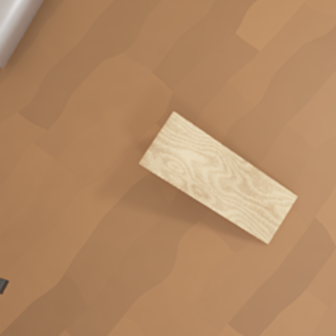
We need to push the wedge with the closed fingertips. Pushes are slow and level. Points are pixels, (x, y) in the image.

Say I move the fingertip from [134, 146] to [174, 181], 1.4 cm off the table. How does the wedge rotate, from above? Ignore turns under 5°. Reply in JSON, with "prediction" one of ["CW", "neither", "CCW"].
{"prediction": "CCW"}
